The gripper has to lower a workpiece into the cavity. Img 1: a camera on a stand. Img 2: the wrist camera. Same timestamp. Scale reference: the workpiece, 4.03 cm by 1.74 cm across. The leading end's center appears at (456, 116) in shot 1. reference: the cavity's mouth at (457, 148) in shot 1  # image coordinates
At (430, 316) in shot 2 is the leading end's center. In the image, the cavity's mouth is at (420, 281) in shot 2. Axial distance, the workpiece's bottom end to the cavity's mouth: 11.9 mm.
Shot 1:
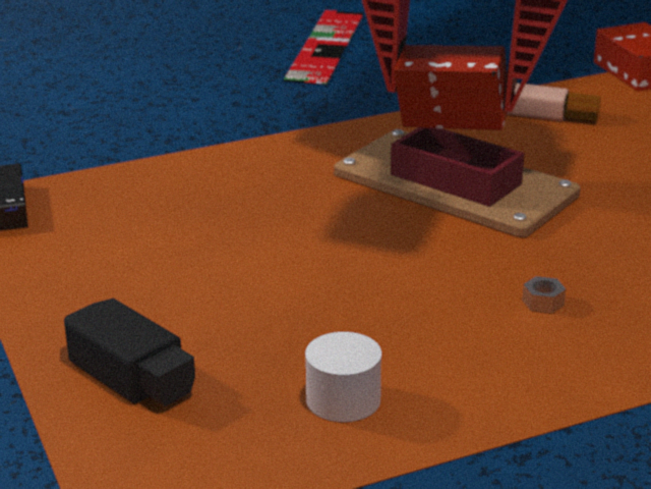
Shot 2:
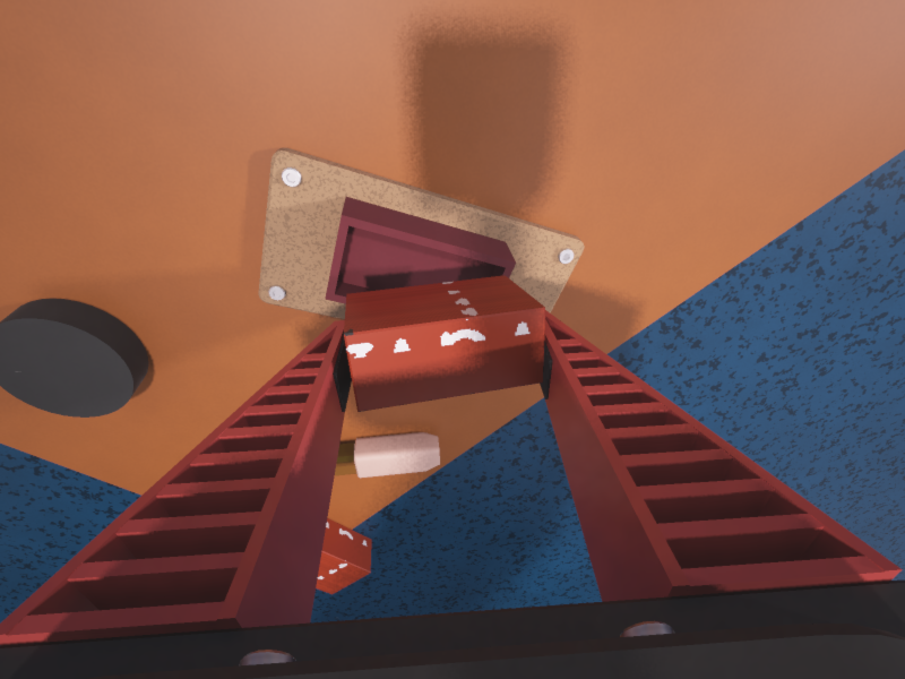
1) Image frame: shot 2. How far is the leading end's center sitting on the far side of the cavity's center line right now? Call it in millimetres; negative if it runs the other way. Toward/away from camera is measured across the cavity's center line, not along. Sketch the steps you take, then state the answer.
Shot 2: leading end at (430, 316), cavity at (420, 281)
Shot 1: leading end at (456, 116), cavity at (457, 148)
Let g be the gap along the axis, d the offset away from shot 2's camera, and s the offset to the right in shot 2
s ≈ 1.5 mm
In shot 2 it looks 9.3 mm out along the axis: 0.47 g + 0.88 d - 0.01 s = 9.3
In shot 1 it looks 12.7 mm out along the axis: 0.91 g + 0.42 d + 0.07 s = 12.7
Solving: g = 11.9 mm, d = 4.2 mm
=> 4.2
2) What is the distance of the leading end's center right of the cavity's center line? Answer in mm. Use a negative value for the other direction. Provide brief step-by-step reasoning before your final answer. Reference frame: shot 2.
Leading end at (430, 316), cavity at (420, 281)
Gap along the axis ≈ 11.9 mm
Pushed straight in, it lands at (427, 293)
Its miss has a component of 5.6 px right
Scale that way ≈ 3.59 px/mm
Offset = 5.6 / 3.59 = 1.6 mm
=> 1.6
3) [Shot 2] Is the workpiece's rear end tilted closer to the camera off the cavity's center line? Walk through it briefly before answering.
If it were straight, the workpiece would be seen about 33° from end-on
It's seen about 21° from end-on
Its rear end leans 33 - 21 = 12° closer to the camera, so its leading end points farther from the camera
=> yes
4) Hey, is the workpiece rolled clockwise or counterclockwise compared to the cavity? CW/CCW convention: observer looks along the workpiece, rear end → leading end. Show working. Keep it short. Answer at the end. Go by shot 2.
Across its leading end, its midline runs from (352, 326) to (505, 306)
Matched to the cavity, that would run from (353, 299) to (501, 331)
So it's rolled about 20° counterclockwise
=> counterclockwise
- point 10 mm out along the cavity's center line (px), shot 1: (458, 125)
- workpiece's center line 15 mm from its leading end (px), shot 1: (452, 85)
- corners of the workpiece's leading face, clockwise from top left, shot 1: (412, 102), (510, 105), (502, 131), (402, 127)
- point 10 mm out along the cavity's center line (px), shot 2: (422, 299)
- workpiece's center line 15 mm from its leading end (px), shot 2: (440, 337)
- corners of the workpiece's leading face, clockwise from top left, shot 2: (346, 293), (504, 274), (505, 336), (357, 357)
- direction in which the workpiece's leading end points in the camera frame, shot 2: [-0.20, -0.39, 0.90]
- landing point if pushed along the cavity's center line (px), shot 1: (455, 143)
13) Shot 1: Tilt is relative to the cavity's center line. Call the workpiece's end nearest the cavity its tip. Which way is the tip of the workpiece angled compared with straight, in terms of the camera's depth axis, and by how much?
Away from the camera, 12°
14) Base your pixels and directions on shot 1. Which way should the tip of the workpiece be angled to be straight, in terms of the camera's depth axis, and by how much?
Toward the camera, 12°
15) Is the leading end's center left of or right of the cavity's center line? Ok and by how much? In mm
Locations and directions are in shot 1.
0.9 mm left
